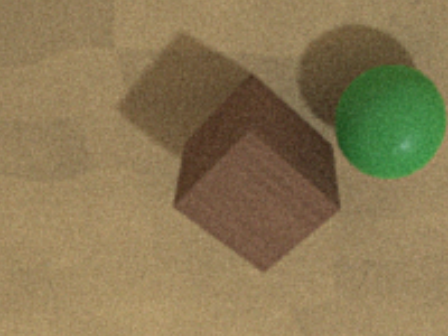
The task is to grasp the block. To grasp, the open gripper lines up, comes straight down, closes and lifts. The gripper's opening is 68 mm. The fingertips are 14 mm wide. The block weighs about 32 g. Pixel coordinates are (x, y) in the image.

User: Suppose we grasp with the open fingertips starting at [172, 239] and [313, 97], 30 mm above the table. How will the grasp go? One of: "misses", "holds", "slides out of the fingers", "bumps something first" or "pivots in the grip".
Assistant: holds
